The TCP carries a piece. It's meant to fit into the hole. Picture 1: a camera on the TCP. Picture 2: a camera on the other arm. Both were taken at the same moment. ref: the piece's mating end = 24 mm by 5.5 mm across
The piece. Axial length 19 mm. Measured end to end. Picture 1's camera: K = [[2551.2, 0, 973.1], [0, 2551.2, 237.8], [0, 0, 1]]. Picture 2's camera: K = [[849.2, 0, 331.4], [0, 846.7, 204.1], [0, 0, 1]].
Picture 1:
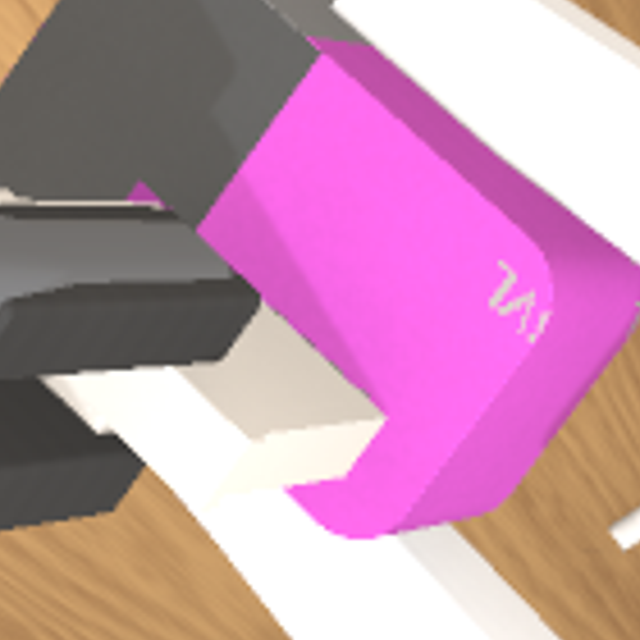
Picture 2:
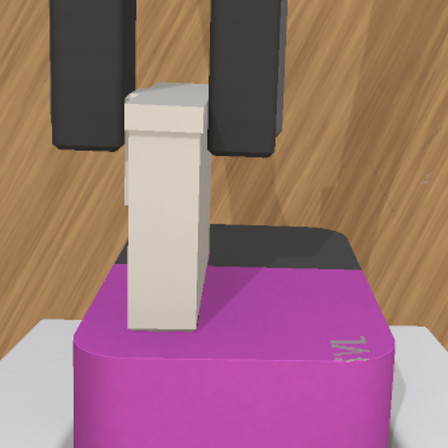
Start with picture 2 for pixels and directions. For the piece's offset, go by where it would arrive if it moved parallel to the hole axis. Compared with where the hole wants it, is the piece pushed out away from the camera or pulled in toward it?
Pulled in
